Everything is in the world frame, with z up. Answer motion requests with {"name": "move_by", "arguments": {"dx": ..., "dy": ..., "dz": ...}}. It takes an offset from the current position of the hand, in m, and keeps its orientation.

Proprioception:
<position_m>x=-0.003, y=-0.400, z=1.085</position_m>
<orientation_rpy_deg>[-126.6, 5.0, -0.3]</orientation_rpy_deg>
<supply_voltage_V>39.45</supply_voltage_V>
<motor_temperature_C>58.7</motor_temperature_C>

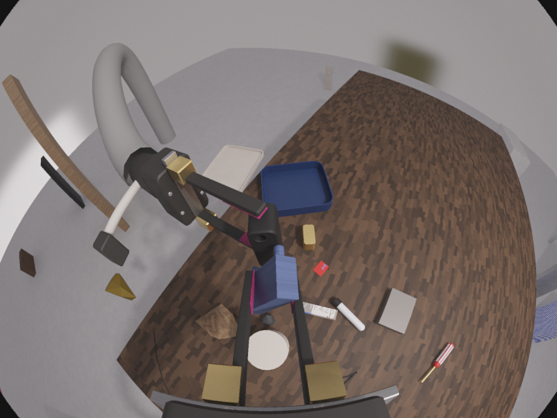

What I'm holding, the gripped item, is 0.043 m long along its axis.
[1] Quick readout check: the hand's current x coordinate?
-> -0.003
